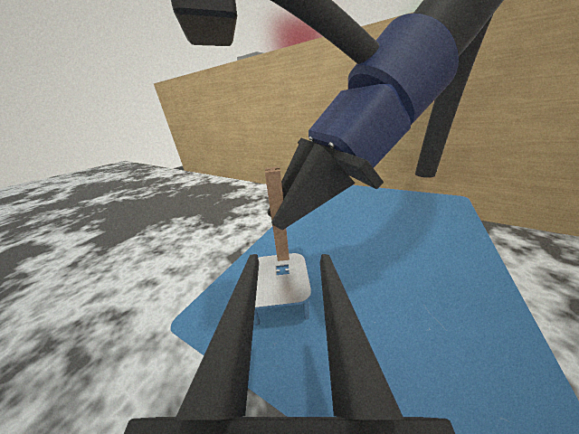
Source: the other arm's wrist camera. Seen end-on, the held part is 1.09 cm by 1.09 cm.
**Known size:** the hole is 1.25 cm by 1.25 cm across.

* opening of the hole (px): (282, 269)
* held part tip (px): (283, 256)
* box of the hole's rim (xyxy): [276, 264, 289, 274]
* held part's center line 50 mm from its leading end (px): (277, 209)
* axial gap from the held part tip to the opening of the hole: 0.016 m
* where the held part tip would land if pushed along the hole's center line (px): (284, 268)
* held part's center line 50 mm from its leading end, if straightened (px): (277, 209)
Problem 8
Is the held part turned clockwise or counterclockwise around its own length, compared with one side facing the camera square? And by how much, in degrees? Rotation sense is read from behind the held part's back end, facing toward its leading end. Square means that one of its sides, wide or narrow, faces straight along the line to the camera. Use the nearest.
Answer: Hard to tell from this view: somewhere between 15.0 degrees clockwise and 14.0 degrees counterclockwise. I'd look again from closer, or from another side.
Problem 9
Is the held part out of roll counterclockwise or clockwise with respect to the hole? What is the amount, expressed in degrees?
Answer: Hard to tell from this view: somewhere between 10.0 degrees clockwise and 19.0 degrees counterclockwise. I'd look again from closer, or from another side.
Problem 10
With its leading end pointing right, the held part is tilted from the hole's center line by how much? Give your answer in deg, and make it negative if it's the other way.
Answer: 0.0
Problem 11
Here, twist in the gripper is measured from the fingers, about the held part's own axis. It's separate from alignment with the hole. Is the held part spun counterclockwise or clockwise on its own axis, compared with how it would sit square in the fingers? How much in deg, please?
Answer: Unclear from this view: somewhere between 27.0 degrees clockwise and 3.0 degrees counterclockwise. I'd look again from closer, or from another side.
